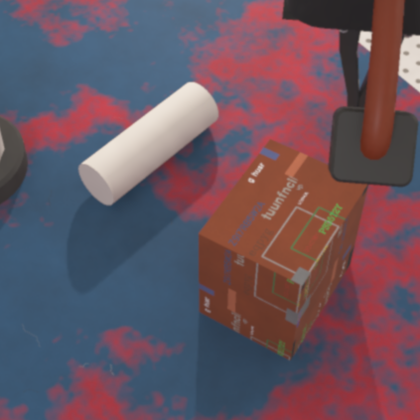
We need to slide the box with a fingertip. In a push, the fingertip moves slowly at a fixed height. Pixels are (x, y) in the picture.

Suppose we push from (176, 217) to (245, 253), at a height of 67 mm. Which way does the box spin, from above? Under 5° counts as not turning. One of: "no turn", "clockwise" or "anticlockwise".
anticlockwise
